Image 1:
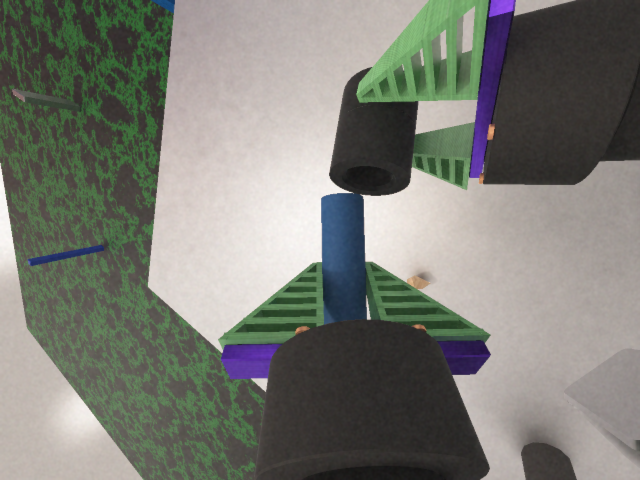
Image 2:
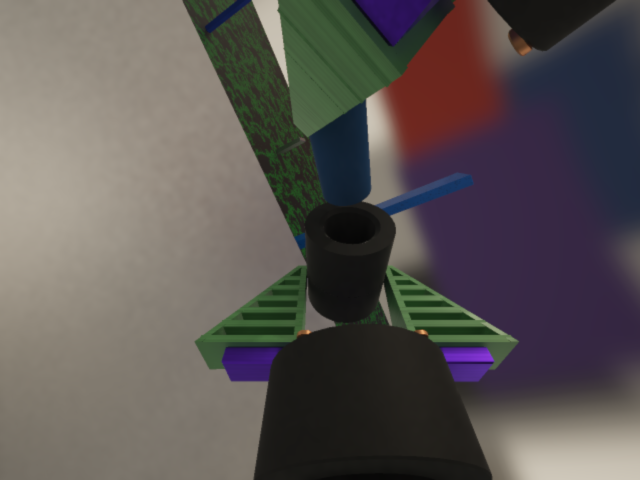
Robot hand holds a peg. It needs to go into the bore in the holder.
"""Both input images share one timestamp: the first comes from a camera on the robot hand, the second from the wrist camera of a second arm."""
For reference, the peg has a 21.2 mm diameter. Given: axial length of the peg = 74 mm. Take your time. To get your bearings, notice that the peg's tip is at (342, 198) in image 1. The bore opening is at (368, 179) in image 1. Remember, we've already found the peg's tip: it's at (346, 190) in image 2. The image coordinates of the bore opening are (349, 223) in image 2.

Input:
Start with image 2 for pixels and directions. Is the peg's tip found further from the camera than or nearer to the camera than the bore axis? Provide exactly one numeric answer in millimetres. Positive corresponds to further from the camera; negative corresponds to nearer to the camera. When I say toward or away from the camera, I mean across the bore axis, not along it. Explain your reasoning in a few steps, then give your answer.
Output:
Image 2: leading end at (346, 190), bore at (349, 223)
Image 1: leading end at (342, 198), bore at (368, 179)
Let g be the gap along the axis, d the offset away from image 2's camera, and s the offset to the right in image 2
s ≈ -2.6 mm
In image 2 it looks 14.5 mm out along the axis: 0.8 g + 0.6 d + 0.01 s = 14.5
In image 1 it looks -11.5 mm across the axis (right is positive): -0.98 d - 0.22 s = -11.5
Solving: g = 8.9 mm, d = 12.3 mm
=> 12.3

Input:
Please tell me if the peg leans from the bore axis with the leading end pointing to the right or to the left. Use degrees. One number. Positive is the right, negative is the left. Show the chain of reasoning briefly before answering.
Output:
Leading end at (346, 190)
20 mm back along its center line: (340, 147)
If it were straight, that would be at (350, 144)
The difference has a component of 9.4 px to the left
At about 2.63 px/mm, that's 9.4 / 2.63 = 3.6 mm
Its tail end leans asin(3.6 / 20) = 10° that way, so its leading end points to the right
=> 10

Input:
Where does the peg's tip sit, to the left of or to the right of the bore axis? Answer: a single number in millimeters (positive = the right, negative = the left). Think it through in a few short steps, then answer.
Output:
Leading end at (346, 190), bore at (349, 223)
Gap along the axis ≈ 8.9 mm
Pushed straight in, it lands at (345, 207)
Its miss has a component of 5.9 px to the left
Scale that way ≈ 2.28 px/mm
Offset = 5.9 / 2.28 = 2.6 mm
=> -2.6

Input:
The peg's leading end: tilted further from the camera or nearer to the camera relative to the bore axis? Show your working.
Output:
Leading end at (346, 190)
20 mm back along its center line: (340, 147)
If it were straight, that would be at (350, 144)
The difference has a component of 2.5 px nearer to the camera
At about 0.99 px/mm, that's 2.5 / 0.99 = 2.5 mm
Its tail end leans asin(2.5 / 20) = 7° that way, so its leading end points further from the camera
=> Further
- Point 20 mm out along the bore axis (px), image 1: (362, 219)
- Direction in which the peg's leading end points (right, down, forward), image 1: [-0.01, -1.00, 0.08]
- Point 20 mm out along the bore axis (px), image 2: (354, 180)
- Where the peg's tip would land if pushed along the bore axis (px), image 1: (344, 182)

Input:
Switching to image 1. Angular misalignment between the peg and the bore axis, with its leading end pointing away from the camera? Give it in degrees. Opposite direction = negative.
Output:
-8

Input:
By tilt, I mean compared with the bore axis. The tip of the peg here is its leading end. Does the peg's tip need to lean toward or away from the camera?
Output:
It needs to lean away from the camera.
